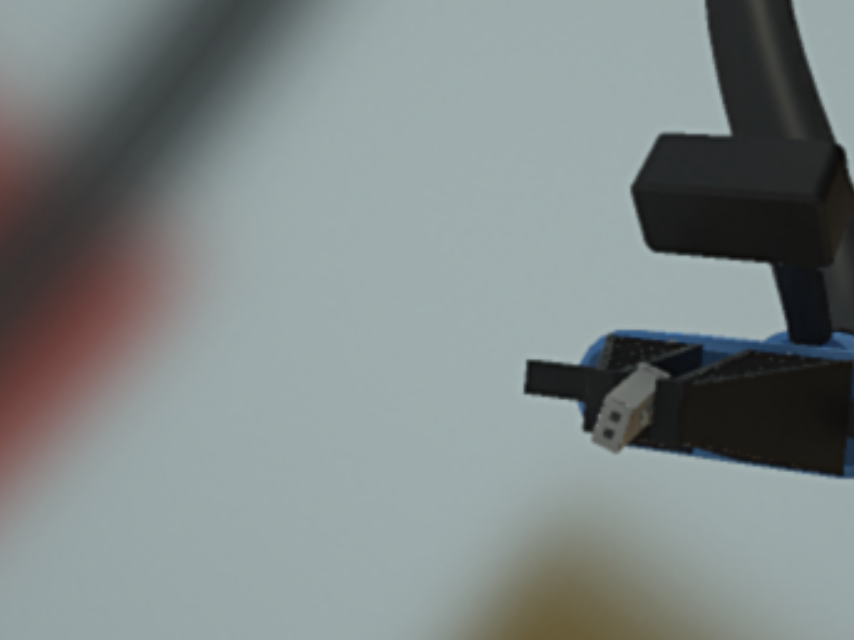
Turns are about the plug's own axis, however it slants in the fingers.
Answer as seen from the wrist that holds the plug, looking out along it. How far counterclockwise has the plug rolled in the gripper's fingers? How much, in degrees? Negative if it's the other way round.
21

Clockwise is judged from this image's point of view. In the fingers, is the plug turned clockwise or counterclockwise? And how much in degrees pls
Clockwise, 21°

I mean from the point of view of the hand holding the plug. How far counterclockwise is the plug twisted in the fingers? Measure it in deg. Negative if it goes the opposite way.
21
